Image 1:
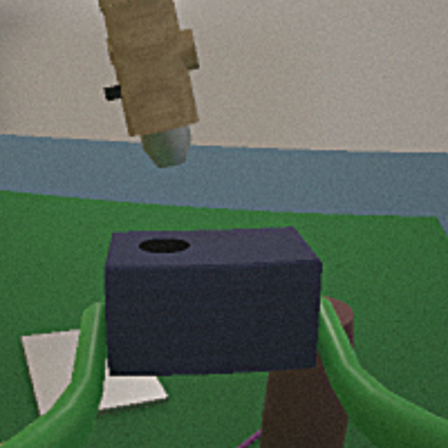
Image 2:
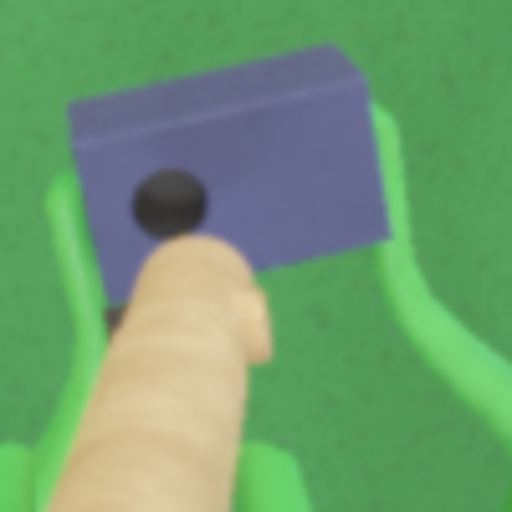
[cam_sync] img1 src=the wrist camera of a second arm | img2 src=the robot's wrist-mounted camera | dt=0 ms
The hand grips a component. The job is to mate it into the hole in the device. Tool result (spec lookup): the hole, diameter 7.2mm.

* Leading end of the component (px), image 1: (171,164)
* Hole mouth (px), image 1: (164,245)
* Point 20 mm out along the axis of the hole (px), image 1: (162,103)
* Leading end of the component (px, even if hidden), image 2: (201,270)
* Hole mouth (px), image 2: (170,205)
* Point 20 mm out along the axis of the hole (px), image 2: (193,283)
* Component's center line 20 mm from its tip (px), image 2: (177,365)
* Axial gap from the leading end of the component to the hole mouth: 12.0 mm
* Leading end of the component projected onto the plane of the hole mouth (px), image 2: (186,225)
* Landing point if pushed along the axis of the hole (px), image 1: (172,250)
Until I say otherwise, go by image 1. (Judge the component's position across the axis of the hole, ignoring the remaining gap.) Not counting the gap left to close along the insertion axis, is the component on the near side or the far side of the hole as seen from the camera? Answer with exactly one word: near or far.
near
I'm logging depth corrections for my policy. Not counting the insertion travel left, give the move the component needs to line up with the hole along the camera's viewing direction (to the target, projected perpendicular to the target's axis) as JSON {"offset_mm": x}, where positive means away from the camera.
{"offset_mm": 2.3}
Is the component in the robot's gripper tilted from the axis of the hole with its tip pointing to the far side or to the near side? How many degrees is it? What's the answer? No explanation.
2.6 degrees to the near side
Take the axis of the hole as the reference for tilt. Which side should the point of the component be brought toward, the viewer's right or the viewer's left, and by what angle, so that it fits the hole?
The viewer's left, 11.1°
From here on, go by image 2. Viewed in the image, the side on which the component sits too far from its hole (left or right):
Right
